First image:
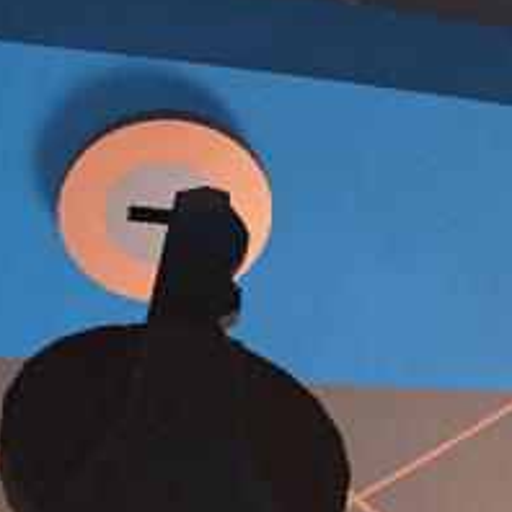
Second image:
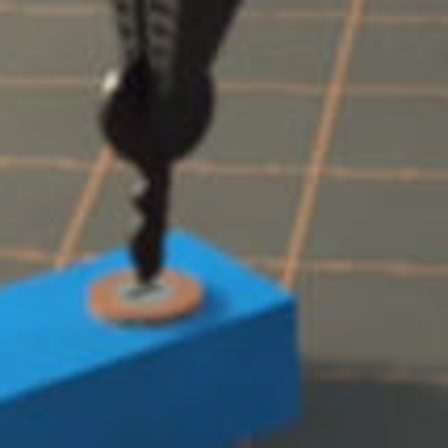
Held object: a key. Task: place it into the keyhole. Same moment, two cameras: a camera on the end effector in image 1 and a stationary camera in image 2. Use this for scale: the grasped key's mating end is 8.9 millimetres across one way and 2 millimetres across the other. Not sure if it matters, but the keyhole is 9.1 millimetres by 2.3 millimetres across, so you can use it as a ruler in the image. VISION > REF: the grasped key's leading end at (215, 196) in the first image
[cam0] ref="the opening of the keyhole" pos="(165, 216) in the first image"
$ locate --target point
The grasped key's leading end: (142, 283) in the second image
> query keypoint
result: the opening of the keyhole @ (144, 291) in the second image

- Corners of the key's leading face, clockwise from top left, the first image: (206, 185), (229, 191), (224, 206), (202, 200)
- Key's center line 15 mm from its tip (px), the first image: (203, 268)
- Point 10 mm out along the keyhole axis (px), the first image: (166, 263)
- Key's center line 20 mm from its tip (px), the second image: (150, 198)
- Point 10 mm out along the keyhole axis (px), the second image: (141, 250)
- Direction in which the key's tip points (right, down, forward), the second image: [-0.11, 0.87, 0.48]
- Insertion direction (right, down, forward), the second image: [0.01, 0.83, 0.55]
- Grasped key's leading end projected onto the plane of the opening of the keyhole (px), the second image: (144, 308)
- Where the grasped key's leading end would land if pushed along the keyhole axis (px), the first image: (212, 170)
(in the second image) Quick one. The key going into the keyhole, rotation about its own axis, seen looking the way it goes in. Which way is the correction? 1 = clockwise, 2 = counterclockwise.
2
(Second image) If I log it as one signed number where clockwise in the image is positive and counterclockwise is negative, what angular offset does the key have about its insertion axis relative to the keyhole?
5°
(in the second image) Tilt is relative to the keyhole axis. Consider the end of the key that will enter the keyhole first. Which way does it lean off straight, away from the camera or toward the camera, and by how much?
Toward the camera, 4°
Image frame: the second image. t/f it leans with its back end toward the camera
false
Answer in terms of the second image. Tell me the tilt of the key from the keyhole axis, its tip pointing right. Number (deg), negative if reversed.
-7
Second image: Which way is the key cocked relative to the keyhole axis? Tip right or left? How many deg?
7 deg left
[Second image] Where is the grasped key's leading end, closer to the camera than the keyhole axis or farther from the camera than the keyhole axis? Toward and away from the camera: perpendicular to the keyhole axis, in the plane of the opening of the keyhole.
Closer
